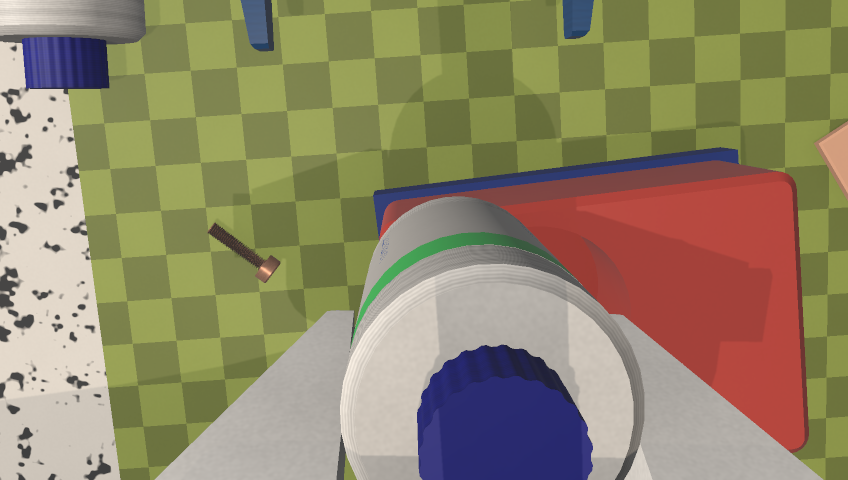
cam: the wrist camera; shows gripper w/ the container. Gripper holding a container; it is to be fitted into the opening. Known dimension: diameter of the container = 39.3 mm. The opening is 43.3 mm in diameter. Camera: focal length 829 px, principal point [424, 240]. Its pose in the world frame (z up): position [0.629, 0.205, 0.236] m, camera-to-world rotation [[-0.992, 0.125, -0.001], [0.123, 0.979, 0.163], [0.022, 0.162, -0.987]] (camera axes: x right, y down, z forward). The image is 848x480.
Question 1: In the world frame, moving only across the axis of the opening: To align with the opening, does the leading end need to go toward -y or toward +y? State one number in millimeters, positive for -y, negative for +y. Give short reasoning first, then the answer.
Move to the right ≈ 18.8 mm, along [-0.99, 0.12, 0.00]
Move toward the bottom of the picture ≈ 9.5 mm, along [0.12, 0.99, 0.00]
y: 18.8 × 0.12 + 9.5 × 0.99 = 11.7 mm
So: -11.7
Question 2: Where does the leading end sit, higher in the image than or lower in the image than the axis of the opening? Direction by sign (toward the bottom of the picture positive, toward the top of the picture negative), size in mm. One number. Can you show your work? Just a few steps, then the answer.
Leading end at [456, 283], opening at [537, 319]
Gap along the axis ≈ 3.8 mm
Pushed straight in, it lands at [455, 279]
Its miss has a component of 40.5 px toward the top of the picture
Scale that way ≈ 4.29 px/mm
Offset = 40.5 / 4.29 = 9.4 mm
So: -9.4
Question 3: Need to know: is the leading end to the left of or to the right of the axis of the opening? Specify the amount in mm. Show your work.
Leading end at [456, 283], opening at [537, 319]
Gap along the axis ≈ 3.8 mm
Pushed straight in, it lands at [455, 279]
Its miss has a component of 82.5 px to the left
Scale that way ≈ 4.39 px/mm
Offset = 82.5 / 4.39 = 18.8 mm
So: 18.8 mm left
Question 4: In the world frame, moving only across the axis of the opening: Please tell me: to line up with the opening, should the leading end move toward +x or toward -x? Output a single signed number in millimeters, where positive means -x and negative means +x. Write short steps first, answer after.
Move to the right ≈ 18.8 mm, along [-0.99, 0.12, 0.00]
Move toward the bottom of the picture ≈ 9.5 mm, along [0.12, 0.99, 0.00]
x: 18.8 × -0.99 + 9.5 × 0.12 = -17.5 mm
So: 17.5
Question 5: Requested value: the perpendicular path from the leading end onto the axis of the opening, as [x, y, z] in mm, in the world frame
[-17.5, 11.7, 0.0]
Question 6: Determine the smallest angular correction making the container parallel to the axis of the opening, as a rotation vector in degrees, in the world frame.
[0, 0, 0]
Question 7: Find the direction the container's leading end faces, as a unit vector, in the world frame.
[0.00, 0.00, -1.00]
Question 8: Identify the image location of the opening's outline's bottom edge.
[535, 410]
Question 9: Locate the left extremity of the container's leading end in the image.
[376, 283]
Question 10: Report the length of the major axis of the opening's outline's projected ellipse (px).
189
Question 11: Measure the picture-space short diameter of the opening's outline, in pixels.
181
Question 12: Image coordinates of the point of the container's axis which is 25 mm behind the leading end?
[464, 311]
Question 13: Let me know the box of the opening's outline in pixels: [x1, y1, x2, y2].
[442, 226, 631, 410]
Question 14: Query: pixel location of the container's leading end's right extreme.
[535, 283]
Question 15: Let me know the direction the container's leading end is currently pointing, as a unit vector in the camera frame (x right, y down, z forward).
[-0.02, -0.16, 0.99]
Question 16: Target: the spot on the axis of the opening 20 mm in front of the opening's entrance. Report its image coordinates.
[552, 345]
